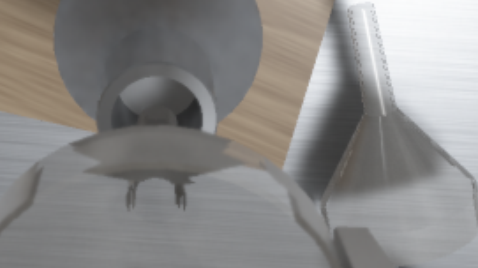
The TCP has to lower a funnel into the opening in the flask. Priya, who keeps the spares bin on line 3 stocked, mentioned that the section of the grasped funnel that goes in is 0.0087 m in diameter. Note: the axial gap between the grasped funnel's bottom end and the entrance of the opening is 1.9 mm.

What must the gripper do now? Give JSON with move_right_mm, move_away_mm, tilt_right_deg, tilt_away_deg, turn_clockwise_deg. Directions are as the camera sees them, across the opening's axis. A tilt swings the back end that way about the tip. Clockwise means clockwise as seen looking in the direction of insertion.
{"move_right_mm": 0.0, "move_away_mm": 0.0, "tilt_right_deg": 0, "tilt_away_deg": 0, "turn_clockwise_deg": 0}
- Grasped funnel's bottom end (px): [157, 124]
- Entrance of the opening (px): [157, 120]
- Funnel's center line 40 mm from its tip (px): [155, 233]
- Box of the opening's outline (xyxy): [111, 76, 202, 162]
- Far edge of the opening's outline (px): [156, 162]
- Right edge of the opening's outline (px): [203, 120]
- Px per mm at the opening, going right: 5.8
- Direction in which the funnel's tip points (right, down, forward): [0.01, -0.32, 0.95]
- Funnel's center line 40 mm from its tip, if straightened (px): [155, 233]
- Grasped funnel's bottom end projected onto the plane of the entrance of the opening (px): [157, 120]
